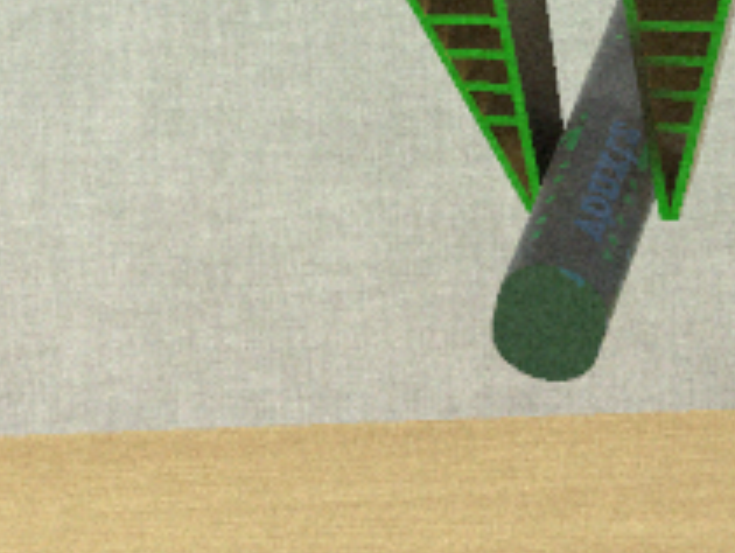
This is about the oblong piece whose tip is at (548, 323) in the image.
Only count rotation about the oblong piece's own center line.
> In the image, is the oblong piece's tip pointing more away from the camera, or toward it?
toward
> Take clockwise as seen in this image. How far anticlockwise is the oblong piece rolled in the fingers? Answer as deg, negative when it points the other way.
-17
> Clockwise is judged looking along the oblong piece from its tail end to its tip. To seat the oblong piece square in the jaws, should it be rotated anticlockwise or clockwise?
clockwise
